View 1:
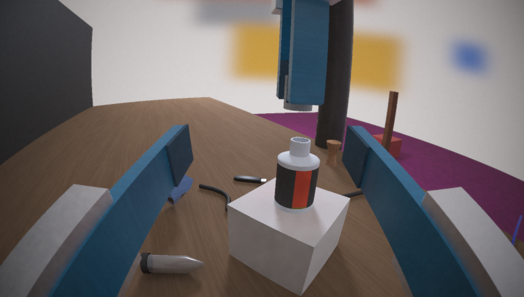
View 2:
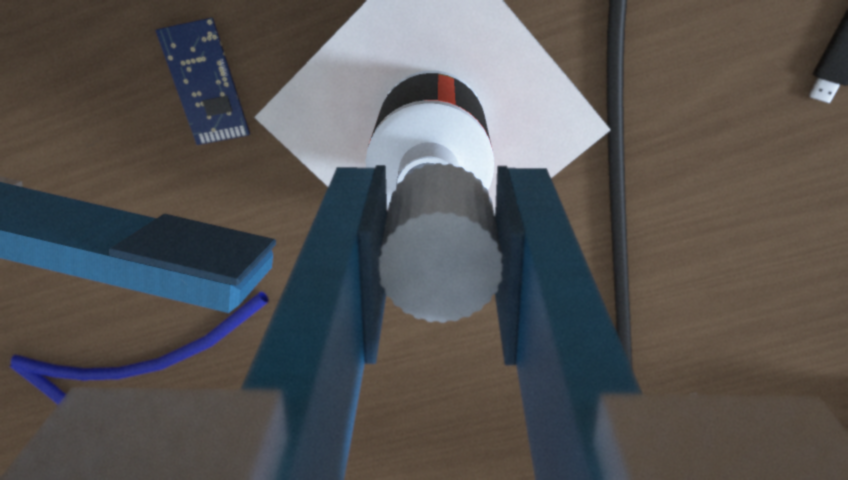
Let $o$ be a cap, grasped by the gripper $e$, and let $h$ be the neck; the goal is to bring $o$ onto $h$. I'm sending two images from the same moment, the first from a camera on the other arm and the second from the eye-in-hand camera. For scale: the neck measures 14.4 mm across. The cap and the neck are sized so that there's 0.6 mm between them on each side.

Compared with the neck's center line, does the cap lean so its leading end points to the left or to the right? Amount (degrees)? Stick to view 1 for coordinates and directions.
0.0°
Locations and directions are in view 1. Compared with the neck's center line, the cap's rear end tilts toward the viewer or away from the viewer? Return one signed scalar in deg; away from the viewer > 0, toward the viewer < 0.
0.0
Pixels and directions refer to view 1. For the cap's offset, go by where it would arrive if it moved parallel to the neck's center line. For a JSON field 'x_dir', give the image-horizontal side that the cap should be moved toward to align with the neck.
right
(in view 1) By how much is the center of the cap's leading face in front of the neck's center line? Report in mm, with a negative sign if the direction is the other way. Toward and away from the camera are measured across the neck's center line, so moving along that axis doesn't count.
-1
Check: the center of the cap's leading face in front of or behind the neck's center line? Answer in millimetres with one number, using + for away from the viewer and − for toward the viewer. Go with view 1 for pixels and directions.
1
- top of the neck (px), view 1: x=300, y=139
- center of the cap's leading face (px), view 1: x=297, y=109
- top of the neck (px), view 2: x=428, y=188
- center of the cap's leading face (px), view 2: x=440, y=212
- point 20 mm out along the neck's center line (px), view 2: x=426, y=226
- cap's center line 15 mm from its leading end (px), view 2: x=440, y=248
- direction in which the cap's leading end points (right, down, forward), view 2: [0.03, -0.44, 0.90]
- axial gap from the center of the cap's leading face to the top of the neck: 21 mm
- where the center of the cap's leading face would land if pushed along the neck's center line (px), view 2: x=441, y=173
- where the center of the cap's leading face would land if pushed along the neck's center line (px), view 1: x=295, y=138
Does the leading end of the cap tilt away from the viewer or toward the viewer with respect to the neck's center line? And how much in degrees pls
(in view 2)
0.0°
